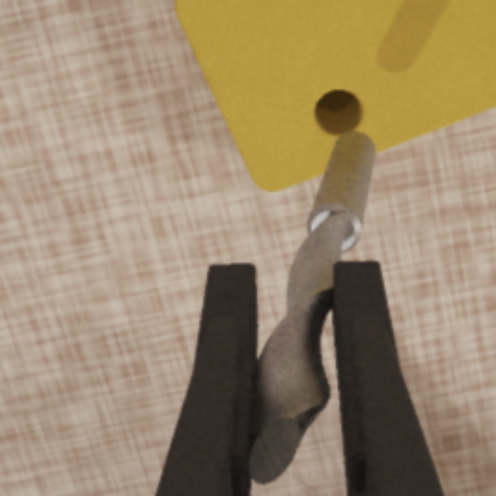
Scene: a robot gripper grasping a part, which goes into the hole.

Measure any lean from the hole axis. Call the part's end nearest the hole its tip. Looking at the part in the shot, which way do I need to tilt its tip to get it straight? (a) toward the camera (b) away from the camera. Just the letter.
a

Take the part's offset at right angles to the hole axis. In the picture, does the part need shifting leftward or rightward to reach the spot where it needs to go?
It needs shifting leftward.

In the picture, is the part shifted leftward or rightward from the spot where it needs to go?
It's shifted rightward.

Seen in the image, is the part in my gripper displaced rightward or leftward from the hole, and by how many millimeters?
Rightward, 1.7 mm

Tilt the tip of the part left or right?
Left

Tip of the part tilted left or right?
Right

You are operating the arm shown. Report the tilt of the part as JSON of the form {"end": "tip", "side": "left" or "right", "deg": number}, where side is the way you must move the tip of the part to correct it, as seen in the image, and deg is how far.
{"end": "tip", "side": "left", "deg": 10}

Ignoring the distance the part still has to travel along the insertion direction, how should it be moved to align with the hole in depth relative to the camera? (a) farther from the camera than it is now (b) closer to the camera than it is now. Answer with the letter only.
b

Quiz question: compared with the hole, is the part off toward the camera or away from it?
Away from it
